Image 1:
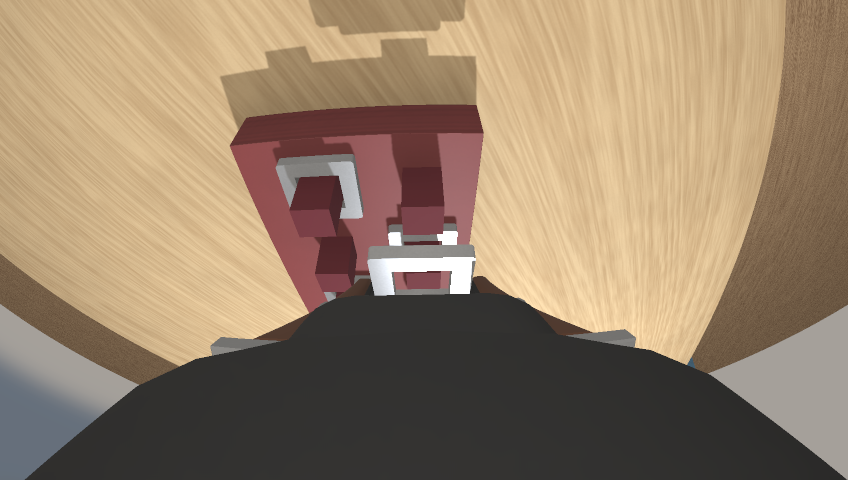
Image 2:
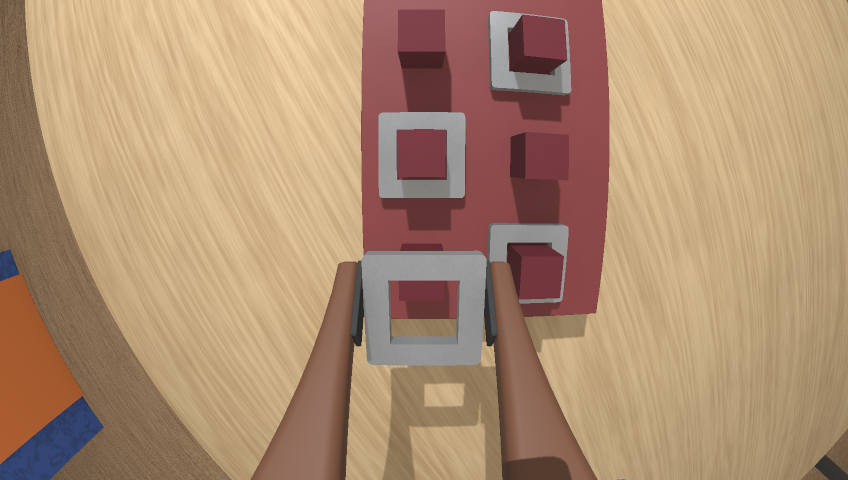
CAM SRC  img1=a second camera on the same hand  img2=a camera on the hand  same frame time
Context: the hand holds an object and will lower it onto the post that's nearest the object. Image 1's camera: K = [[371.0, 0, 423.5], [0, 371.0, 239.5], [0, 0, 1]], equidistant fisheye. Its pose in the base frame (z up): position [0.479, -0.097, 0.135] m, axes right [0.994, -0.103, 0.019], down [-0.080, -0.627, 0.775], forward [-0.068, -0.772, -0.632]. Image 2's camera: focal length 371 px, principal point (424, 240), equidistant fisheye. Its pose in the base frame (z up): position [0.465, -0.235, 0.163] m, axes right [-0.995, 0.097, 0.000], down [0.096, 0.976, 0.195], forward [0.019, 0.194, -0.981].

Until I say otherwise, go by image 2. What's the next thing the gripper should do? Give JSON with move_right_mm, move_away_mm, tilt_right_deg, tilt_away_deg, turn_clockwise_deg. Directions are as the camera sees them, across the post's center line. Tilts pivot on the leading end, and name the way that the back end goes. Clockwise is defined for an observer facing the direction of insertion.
{"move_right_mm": -0.8, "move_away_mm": -0.4, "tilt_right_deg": 0, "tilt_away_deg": 0, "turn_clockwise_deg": 0}
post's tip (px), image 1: (423, 221)
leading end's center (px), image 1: (421, 274)
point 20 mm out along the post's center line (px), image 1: (424, 265)
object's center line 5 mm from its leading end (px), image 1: (422, 287)
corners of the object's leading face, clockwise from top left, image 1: (367, 245), (474, 243), (465, 297), (379, 299)
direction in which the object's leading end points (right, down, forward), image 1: [-0.02, -0.77, 0.63]
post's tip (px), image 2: (421, 279)
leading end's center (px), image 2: (423, 306)
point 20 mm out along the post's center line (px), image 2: (421, 300)
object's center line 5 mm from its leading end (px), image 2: (424, 313)
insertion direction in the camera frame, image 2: [0.00, -0.20, 0.98]
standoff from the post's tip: 23.8 mm
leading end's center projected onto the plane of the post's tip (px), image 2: (423, 280)
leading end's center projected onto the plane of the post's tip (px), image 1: (420, 220)
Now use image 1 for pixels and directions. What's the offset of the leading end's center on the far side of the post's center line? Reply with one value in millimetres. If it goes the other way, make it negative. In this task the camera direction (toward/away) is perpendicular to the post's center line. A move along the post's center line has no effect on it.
-0.4
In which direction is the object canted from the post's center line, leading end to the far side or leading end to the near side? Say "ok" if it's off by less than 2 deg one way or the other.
ok
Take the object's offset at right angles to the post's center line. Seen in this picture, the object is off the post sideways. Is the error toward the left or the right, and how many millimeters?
Toward the left, 0.8 mm
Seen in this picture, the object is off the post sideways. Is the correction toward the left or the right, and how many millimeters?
Toward the right, 0.8 mm
